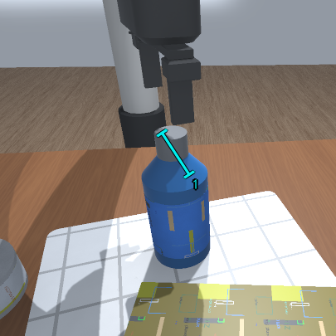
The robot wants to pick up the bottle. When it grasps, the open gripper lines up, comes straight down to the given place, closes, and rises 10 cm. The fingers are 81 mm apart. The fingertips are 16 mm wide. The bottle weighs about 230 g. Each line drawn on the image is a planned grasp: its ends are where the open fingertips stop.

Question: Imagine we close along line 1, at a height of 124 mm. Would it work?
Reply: Yes
